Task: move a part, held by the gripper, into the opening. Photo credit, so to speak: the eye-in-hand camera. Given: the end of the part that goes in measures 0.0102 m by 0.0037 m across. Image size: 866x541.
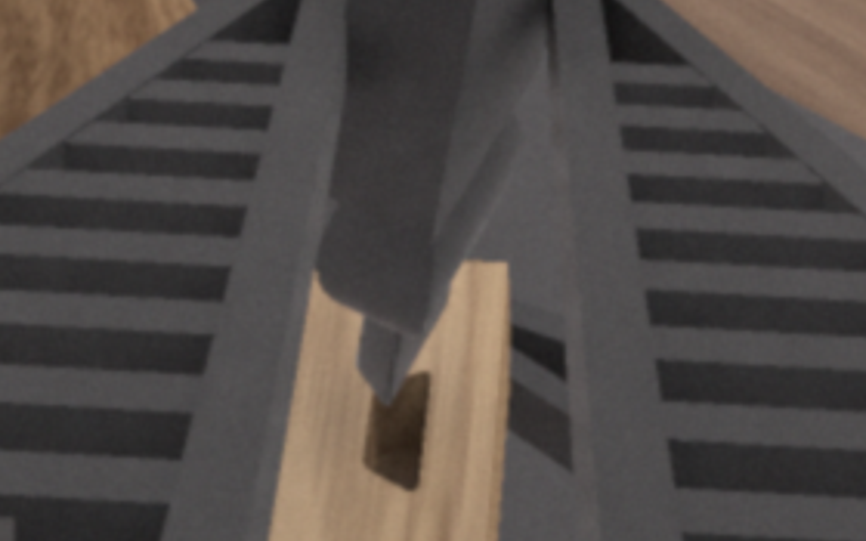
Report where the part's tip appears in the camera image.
(396, 345)
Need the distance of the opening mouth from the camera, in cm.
17.3 cm
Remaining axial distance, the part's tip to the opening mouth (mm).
6.5 mm
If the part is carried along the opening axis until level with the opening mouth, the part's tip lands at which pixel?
(399, 405)
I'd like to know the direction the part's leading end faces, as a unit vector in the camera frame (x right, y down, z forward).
[-0.12, 0.79, 0.61]
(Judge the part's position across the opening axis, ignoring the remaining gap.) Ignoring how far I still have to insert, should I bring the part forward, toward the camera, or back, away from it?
I should bring it forward.
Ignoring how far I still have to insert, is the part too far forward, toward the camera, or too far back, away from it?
It's too far back.
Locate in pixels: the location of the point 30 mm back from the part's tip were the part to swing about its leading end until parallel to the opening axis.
(378, 30)
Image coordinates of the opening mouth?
(396, 428)
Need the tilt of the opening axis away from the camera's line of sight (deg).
39 degrees
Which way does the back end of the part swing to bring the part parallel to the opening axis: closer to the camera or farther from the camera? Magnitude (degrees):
Farther, 6 degrees
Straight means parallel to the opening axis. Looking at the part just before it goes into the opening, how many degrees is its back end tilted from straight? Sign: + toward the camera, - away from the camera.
+6°
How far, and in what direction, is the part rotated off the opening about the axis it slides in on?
20 degrees clockwise
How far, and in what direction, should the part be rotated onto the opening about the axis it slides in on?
20 degrees counterclockwise
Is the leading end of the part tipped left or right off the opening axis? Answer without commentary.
Left
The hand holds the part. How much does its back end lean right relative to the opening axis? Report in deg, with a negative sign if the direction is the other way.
8
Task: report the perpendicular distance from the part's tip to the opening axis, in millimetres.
2.1 mm
